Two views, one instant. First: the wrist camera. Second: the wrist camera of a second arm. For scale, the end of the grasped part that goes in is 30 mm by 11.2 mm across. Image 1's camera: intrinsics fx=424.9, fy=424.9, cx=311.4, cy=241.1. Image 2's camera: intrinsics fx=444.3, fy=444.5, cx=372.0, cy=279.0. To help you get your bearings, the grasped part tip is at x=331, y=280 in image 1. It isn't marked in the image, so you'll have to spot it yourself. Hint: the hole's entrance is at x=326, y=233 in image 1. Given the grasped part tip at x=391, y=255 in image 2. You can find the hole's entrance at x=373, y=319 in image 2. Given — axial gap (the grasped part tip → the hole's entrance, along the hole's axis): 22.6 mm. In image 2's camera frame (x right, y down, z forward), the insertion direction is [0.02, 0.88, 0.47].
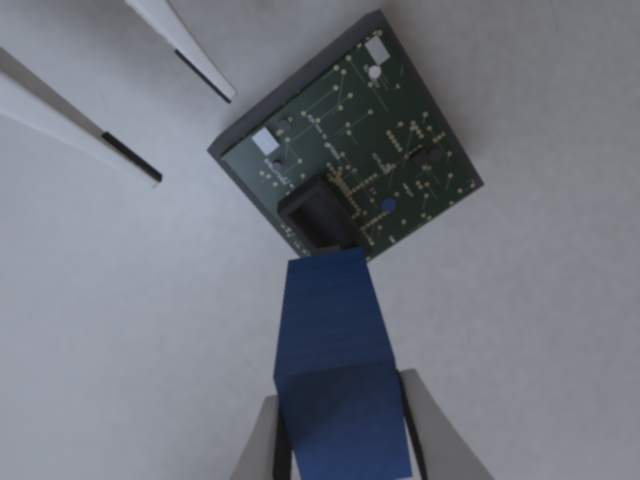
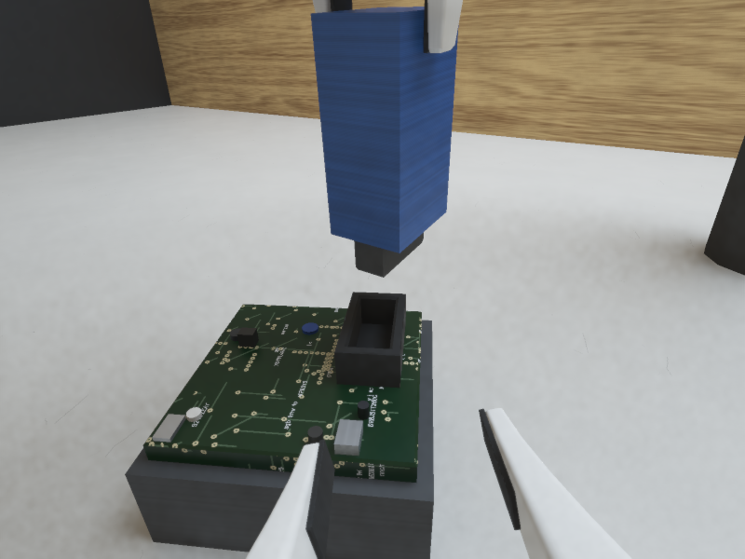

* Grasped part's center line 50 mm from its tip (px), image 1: x=339, y=356
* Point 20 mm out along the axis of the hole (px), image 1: x=330, y=254
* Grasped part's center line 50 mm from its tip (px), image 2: x=389, y=114
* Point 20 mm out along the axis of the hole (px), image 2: x=372, y=272
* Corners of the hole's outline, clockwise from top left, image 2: x=360, y=296, x=396, y=297, x=389, y=347, x=347, y=345
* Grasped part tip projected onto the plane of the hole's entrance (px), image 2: x=391, y=308
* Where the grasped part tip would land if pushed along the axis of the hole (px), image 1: x=327, y=255
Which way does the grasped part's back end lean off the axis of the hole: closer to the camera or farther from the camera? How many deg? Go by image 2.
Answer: Closer, 5°
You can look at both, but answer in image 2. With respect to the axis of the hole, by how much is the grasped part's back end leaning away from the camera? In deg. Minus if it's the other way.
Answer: -5
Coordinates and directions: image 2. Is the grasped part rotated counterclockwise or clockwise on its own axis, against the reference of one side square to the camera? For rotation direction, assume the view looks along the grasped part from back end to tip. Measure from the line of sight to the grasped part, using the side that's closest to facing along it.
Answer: Clockwise
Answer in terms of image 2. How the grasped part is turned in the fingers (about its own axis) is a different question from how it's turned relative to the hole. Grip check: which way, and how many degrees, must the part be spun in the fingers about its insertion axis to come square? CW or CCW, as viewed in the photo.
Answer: CCW 2°
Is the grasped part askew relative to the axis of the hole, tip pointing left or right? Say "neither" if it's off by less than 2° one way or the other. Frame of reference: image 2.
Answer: neither
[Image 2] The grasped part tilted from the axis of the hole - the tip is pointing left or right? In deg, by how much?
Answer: Right, 1°
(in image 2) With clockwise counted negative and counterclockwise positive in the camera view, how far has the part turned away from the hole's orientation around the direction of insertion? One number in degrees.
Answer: -26°
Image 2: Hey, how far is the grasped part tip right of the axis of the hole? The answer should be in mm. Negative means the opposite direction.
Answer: 6.8
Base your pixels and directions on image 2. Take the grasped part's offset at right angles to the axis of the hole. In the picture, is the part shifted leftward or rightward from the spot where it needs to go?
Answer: It's shifted rightward.
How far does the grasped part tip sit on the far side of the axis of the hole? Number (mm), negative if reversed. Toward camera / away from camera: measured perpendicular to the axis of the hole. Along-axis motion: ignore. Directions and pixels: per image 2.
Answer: 8.0
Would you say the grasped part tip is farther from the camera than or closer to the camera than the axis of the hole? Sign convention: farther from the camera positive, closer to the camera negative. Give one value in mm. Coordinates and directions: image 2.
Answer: 8.0
